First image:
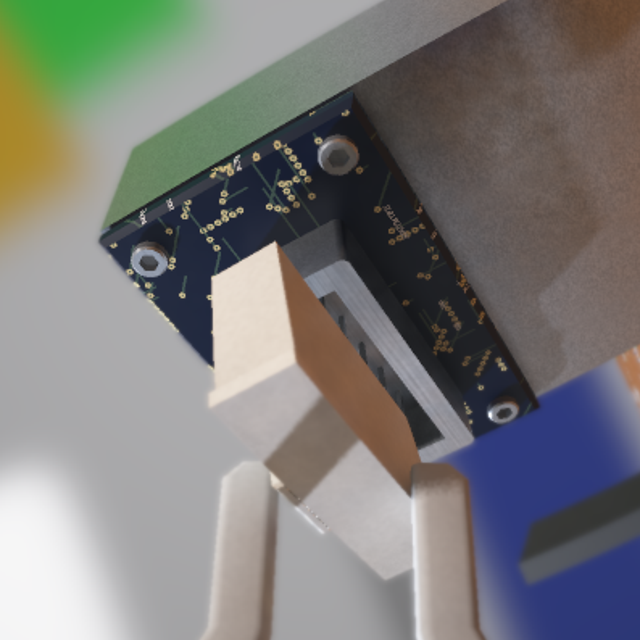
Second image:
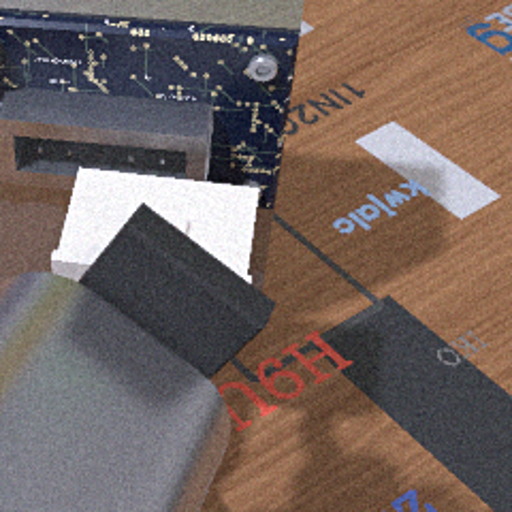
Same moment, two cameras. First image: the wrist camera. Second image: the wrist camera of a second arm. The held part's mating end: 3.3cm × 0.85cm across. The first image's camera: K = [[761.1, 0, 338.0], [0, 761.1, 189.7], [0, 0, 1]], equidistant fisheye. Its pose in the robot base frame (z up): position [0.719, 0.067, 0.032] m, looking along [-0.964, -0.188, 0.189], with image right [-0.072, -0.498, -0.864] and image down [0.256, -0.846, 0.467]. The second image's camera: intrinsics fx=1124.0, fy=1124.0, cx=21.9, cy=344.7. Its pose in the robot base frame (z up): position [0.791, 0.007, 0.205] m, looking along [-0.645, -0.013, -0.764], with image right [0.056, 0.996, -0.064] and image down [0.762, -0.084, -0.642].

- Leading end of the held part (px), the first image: (317, 353)
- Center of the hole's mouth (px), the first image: (367, 385)
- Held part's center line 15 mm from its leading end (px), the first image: (335, 438)
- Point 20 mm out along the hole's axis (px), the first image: (383, 496)
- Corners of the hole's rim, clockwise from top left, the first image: (275, 320), (334, 290), (445, 438), (393, 461)
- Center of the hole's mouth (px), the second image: (99, 161)
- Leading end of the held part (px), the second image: (167, 192)
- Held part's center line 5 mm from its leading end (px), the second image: (163, 212)
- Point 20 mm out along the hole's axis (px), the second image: (79, 233)
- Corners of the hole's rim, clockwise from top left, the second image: (13, 135), (187, 151), (184, 187), (16, 170)
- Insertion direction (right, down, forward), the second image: [0.22, -0.76, 0.62]
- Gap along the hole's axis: 6.8 mm
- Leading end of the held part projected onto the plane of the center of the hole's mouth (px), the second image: (172, 168)
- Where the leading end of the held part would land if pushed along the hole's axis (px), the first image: (314, 319)

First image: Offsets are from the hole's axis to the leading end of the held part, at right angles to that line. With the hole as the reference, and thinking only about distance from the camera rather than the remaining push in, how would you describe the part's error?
Closer to the camera than the target

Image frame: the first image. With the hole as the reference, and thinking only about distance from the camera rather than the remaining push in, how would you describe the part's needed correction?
Further from the camera

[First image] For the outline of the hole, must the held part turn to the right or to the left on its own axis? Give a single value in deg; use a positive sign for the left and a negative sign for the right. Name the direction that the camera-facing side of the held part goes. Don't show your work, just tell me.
1

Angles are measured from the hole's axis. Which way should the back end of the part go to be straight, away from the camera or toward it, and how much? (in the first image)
Away from the camera, 2 degrees.

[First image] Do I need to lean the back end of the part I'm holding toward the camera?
No.

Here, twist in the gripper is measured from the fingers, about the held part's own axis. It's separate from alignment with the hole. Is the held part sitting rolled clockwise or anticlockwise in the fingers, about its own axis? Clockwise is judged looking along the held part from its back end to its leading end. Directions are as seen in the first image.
Anticlockwise

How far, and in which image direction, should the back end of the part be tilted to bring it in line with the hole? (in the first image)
5° to the left

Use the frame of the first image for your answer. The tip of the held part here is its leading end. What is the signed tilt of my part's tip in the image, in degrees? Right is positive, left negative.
-5°

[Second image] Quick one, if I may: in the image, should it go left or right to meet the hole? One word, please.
left

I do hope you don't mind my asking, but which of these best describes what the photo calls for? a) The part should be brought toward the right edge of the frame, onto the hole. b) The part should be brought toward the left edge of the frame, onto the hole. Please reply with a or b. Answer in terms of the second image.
b
